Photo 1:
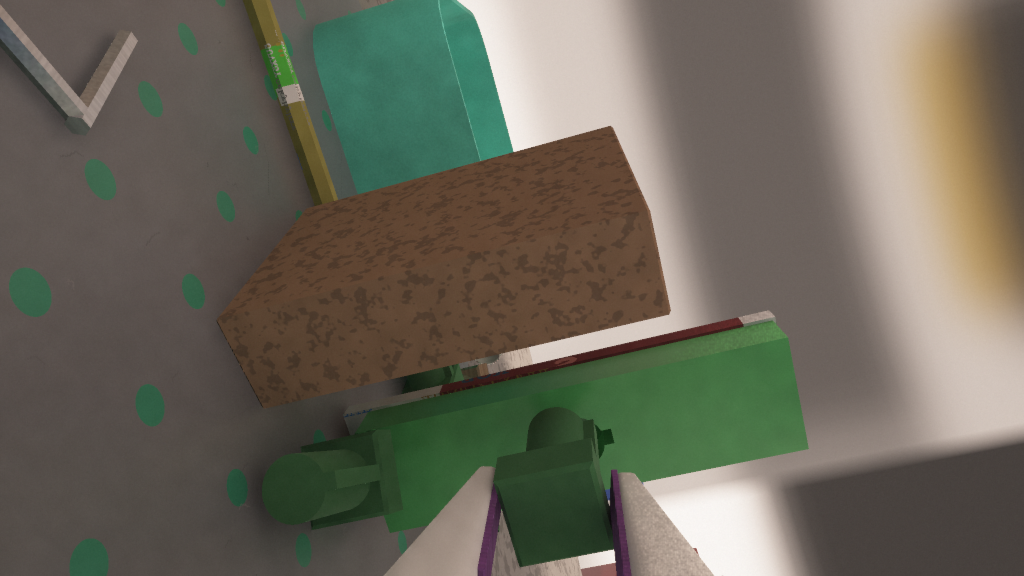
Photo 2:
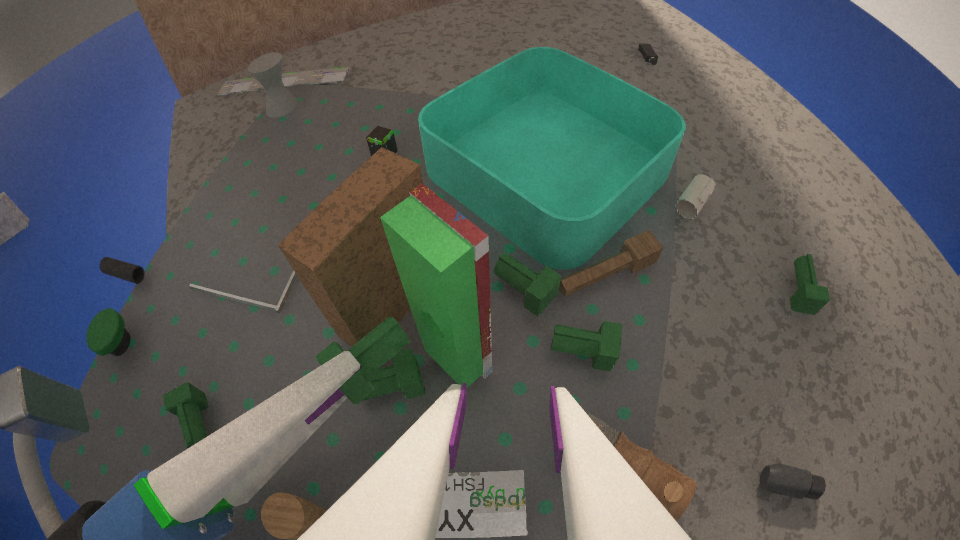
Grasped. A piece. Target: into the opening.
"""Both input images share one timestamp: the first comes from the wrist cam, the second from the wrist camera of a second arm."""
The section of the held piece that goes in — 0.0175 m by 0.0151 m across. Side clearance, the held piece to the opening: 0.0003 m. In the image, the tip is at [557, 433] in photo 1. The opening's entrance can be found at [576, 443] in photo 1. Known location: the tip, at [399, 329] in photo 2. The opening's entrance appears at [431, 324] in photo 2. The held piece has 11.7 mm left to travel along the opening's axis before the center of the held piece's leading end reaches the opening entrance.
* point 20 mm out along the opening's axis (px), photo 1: [577, 481]
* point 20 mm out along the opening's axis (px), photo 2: [397, 353]
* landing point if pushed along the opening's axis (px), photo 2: [418, 313]
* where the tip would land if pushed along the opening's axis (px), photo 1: [557, 414]
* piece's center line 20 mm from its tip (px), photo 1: [556, 473]
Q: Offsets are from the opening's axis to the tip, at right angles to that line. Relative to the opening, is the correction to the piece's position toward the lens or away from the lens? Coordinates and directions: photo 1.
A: Away from the lens
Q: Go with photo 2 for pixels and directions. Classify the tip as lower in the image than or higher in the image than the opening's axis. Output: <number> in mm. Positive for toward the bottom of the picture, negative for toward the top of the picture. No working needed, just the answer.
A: -7.6
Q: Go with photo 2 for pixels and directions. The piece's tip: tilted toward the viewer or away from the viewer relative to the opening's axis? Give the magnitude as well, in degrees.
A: 0 degrees
